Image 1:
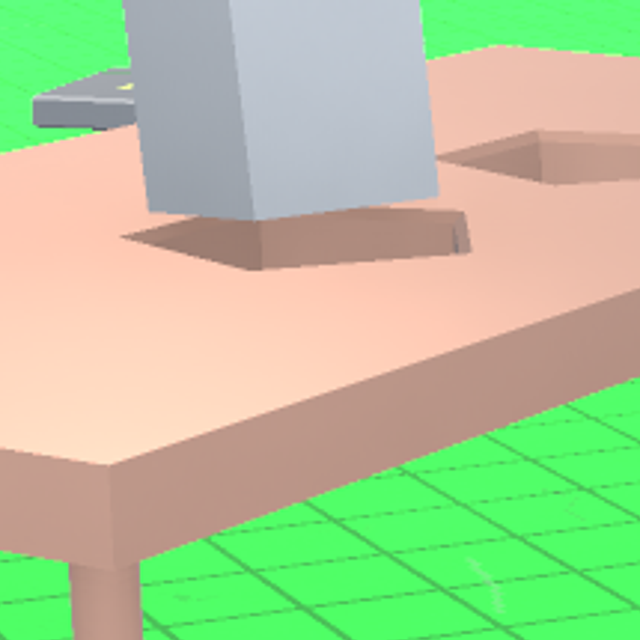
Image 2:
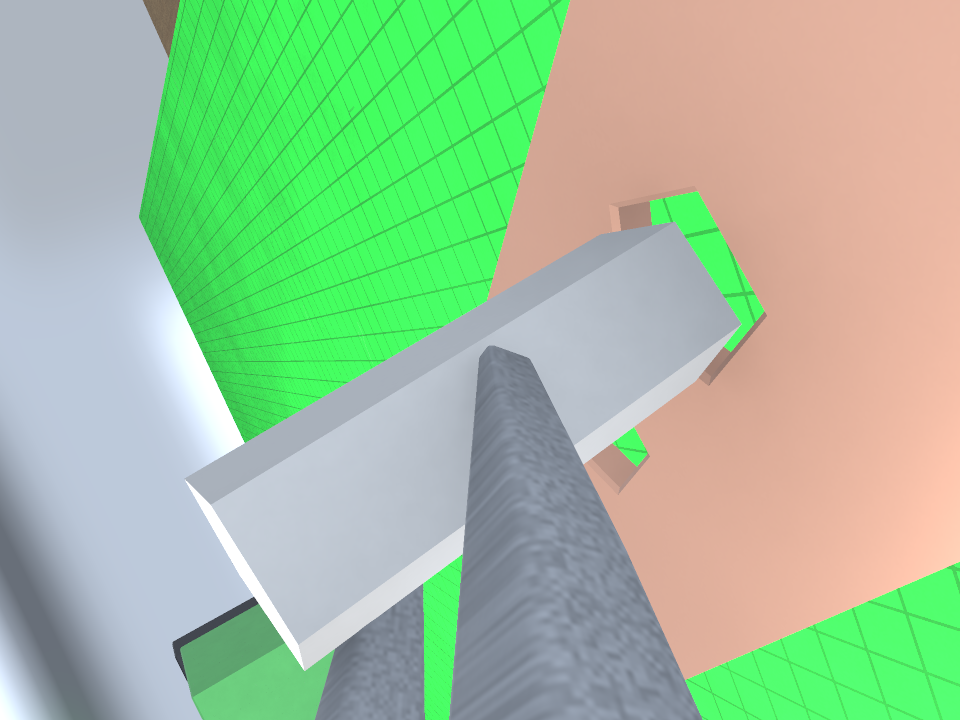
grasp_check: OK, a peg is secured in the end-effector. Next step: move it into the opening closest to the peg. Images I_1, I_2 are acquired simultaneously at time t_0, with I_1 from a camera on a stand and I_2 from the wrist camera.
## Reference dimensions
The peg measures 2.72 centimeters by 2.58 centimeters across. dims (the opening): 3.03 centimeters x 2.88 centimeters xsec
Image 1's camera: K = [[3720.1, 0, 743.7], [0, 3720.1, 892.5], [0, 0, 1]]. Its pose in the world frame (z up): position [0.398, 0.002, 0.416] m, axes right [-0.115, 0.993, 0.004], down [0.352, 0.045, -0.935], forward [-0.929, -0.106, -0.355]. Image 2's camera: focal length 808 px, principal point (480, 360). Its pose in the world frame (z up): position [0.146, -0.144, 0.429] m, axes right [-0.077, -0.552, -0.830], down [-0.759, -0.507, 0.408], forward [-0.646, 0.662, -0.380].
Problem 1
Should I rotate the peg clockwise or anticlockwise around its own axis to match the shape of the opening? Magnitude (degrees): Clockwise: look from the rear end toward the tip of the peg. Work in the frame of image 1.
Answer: anticlockwise, 0.4°

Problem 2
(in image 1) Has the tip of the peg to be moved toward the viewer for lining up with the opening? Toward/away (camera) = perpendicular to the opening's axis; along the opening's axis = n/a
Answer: yes

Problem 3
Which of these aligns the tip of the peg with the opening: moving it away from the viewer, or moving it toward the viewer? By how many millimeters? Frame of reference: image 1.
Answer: toward, 1.3 mm

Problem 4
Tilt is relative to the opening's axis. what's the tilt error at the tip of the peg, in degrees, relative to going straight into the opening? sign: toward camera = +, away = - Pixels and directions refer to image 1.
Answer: +3.5°

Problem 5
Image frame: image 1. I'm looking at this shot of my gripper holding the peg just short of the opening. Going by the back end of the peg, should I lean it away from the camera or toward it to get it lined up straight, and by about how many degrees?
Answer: Toward the camera, 3.5°

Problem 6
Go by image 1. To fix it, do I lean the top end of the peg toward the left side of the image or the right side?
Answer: Right side

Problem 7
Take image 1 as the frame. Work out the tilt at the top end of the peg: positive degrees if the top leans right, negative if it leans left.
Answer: -4.3°

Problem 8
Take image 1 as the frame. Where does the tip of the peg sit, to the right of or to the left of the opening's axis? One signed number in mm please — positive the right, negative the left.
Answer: -0.2

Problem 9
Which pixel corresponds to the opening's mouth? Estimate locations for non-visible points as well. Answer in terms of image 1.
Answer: (312, 233)

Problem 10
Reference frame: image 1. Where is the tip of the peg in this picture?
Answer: (308, 197)

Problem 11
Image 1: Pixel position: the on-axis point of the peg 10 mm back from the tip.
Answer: (295, 83)

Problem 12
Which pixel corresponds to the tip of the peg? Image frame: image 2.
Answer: (663, 298)

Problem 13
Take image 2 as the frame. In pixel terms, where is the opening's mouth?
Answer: (676, 283)

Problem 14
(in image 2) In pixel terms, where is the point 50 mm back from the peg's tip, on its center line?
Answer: (390, 479)

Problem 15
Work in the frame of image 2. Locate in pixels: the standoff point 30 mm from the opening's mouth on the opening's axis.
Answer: (514, 364)

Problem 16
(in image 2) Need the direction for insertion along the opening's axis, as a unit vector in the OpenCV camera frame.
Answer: [0.83, -0.41, 0.38]

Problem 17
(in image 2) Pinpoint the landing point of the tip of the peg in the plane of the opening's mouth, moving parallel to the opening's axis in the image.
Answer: (677, 291)

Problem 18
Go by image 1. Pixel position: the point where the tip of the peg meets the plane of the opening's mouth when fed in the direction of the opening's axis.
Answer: (310, 231)

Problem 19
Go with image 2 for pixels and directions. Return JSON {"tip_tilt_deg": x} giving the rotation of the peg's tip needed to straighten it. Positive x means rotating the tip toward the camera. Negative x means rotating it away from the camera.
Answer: {"tip_tilt_deg": 1.7}
